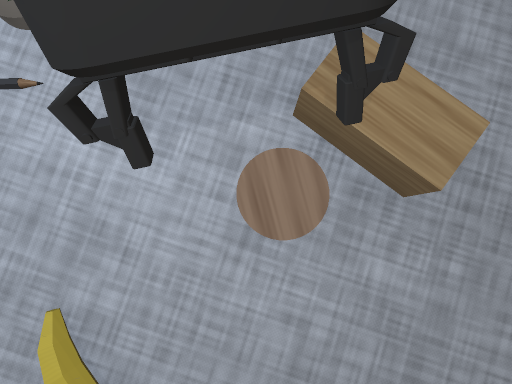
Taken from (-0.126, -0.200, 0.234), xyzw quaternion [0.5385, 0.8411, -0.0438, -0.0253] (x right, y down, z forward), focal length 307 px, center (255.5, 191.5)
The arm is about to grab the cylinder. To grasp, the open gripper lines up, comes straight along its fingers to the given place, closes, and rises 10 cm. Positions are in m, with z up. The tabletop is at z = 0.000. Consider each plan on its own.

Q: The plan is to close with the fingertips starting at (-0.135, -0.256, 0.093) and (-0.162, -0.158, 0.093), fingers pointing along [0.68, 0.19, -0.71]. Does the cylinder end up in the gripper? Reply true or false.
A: true

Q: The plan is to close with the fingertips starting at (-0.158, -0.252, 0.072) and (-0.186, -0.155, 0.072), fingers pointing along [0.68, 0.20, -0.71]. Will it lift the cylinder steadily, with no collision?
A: No

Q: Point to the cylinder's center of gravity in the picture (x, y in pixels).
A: (275, 202)
